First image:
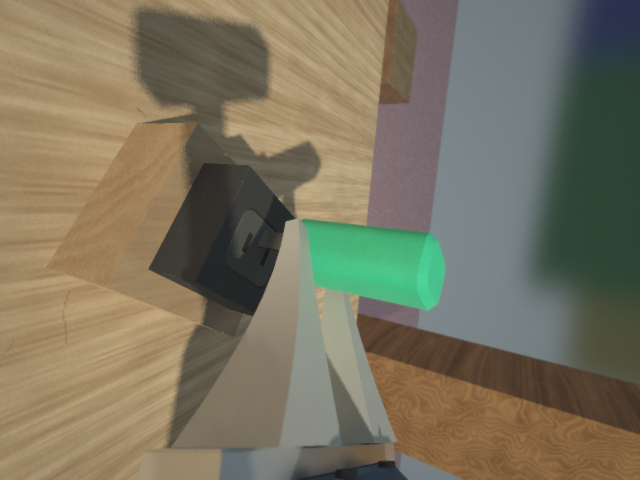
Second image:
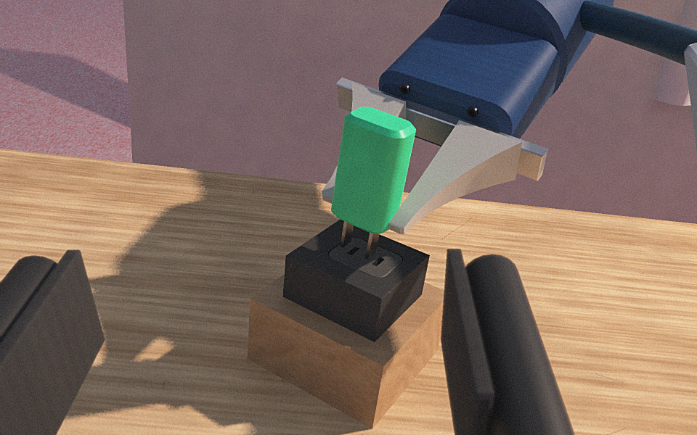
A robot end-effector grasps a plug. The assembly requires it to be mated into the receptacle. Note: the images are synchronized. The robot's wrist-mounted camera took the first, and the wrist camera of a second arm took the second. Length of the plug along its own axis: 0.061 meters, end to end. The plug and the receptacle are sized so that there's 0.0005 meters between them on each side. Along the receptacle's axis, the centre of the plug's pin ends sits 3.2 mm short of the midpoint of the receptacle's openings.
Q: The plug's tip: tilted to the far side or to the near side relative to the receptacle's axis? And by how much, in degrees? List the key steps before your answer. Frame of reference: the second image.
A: If it were straight, the plug would be seen about 58° from end-on
It's seen about 57° from end-on
Its back end leans 58 - 57 = 1° to the near side, so its tip points to the far side
So: far side, 1°
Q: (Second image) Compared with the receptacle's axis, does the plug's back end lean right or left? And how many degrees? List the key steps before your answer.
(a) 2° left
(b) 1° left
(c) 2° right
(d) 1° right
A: Tip at (357, 250)
50 mm back along its center line: (376, 144)
If it were straight, that would be at (372, 143)
The difference has a component of 4.0 px right
At about 2.56 px/mm, that's 4.0 / 2.56 = 1.6 mm
Its back end leans asin(1.6 / 50) = 2° that way, so its tip points left
So: c
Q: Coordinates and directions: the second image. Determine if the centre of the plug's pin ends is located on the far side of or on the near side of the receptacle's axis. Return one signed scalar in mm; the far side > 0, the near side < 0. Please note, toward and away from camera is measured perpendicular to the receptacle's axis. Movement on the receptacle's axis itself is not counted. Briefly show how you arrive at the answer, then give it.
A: The second image: tip at (357, 250), receptacle at (365, 256)
The first image: tip at (270, 246), receptacle at (256, 249)
Let g be the gap along the axis, d the offset away from the second image's camera, and s the offset to the right in the second image
s ≈ -3.8 mm
In the second image it looks 1.9 mm out along the axis: 0.85 g + 0.53 d = 1.9
In the first image it looks -2.1 mm across the axis (down is positive): 0.99 d + 0.16 s = -2.1
Solving: g = 3.2 mm, d = -1.5 mm
So: -1.5
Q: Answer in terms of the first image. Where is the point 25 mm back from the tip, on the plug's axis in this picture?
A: (328, 256)
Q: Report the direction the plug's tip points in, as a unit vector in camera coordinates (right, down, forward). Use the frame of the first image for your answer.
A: [-0.86, -0.12, 0.49]
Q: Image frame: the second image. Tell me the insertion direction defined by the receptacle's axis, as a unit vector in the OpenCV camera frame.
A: [-0.11, 0.87, 0.49]
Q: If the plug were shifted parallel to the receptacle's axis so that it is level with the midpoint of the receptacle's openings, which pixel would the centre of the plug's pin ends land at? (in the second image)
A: (356, 256)
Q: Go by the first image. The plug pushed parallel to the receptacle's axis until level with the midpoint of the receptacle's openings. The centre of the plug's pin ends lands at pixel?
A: (263, 245)
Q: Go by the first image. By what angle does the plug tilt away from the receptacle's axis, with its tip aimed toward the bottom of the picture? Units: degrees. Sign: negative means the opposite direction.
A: +1
